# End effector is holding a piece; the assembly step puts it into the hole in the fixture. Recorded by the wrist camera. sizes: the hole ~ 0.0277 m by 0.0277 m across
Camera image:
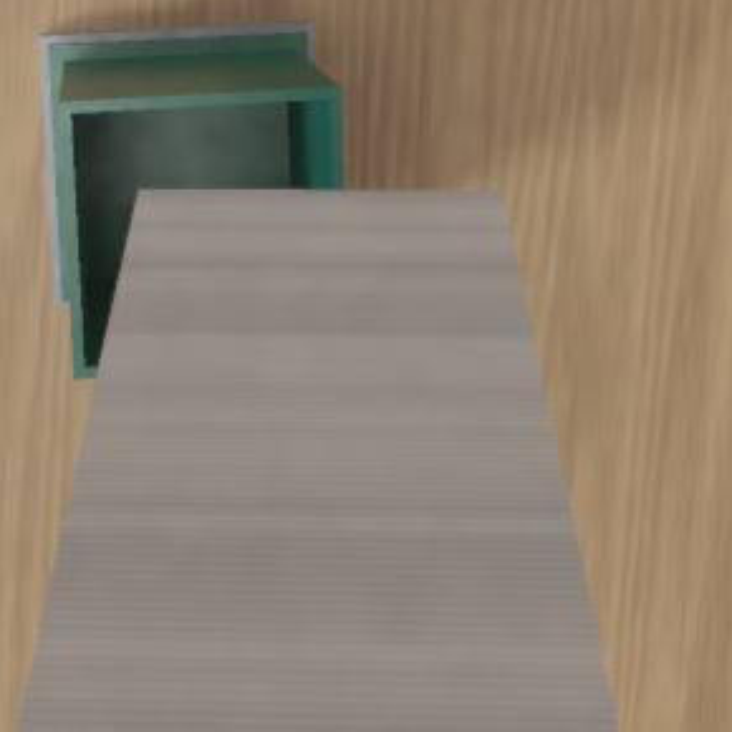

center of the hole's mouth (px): [207, 233]
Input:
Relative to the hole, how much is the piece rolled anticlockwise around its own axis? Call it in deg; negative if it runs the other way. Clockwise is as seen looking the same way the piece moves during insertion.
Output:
-0.9
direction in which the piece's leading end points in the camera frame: [0.03, -0.41, 0.91]
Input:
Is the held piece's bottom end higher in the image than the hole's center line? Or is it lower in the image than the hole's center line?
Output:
higher
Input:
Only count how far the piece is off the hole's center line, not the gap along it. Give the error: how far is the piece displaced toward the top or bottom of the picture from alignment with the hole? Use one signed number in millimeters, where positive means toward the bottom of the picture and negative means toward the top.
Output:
-2.1 mm
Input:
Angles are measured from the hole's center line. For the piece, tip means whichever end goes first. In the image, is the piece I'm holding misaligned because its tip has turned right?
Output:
Yes
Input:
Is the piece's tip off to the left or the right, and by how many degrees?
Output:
The right, 8.3°
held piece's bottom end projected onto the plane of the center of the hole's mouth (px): [256, 213]
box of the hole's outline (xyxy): [70, 98, 338, 368]
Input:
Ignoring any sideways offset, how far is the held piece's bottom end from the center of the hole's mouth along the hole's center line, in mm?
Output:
Hard to tell when looking along the axis: roughly 41 to 59 mm. A look from the side would settle it.
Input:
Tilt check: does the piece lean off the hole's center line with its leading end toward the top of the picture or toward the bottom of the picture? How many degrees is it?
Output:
18.1° up
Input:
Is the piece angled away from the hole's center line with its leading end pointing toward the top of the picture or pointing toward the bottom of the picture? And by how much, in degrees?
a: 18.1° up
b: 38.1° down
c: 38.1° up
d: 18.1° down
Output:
a
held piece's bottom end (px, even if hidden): [319, 334]
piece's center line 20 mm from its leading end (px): [318, 508]
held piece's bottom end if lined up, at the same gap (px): [252, 362]
